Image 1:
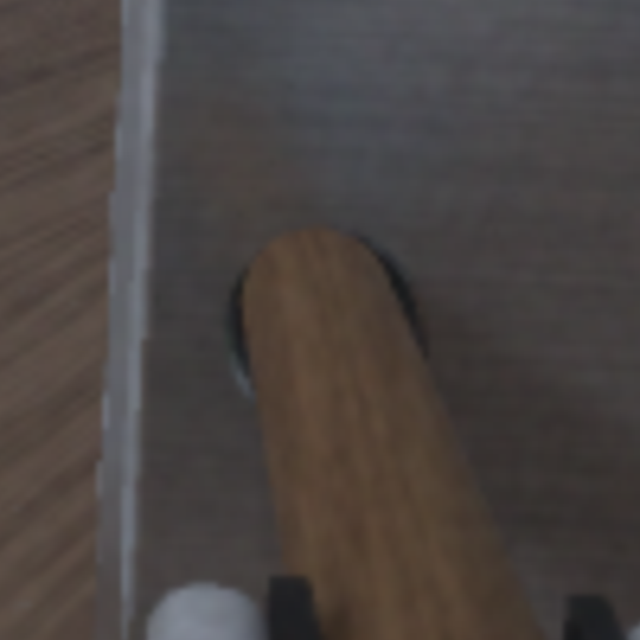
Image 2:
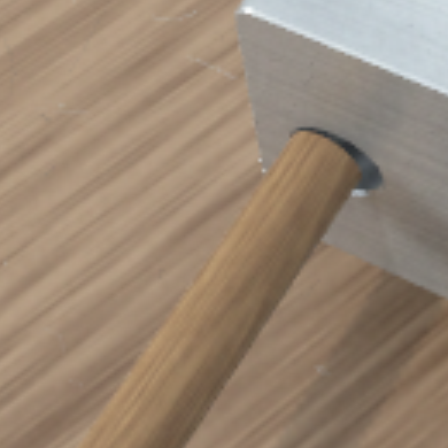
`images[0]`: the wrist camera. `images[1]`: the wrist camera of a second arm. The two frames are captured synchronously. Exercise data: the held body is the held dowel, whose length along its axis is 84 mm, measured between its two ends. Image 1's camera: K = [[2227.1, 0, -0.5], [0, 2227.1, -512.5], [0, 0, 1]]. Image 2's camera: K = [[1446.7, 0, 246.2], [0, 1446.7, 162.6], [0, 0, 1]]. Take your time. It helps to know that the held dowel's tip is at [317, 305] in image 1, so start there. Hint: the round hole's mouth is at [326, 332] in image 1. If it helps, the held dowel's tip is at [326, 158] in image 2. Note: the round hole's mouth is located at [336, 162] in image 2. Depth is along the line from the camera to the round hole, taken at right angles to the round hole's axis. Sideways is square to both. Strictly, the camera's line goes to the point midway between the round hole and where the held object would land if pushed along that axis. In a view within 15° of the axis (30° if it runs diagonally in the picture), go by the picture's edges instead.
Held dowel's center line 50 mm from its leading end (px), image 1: [381, 521]
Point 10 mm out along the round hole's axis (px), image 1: [341, 367]
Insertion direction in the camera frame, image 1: [0.03, 0.10, 0.99]
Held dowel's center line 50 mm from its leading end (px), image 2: [146, 425]
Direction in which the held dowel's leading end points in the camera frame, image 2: [0.53, -0.76, 0.38]
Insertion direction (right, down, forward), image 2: [0.50, -0.77, 0.40]
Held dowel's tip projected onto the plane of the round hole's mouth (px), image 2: [329, 152]
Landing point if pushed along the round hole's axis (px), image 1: [315, 301]
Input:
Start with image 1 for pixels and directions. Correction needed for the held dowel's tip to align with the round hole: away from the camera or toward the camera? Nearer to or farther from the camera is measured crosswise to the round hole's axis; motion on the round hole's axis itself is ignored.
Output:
Away
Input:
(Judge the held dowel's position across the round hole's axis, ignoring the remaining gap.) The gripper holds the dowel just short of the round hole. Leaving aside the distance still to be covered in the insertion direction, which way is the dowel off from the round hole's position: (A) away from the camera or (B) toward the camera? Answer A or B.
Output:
B
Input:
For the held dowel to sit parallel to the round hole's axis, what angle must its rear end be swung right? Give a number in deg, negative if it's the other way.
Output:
1.9
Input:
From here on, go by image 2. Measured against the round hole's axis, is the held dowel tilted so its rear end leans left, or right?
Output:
Left
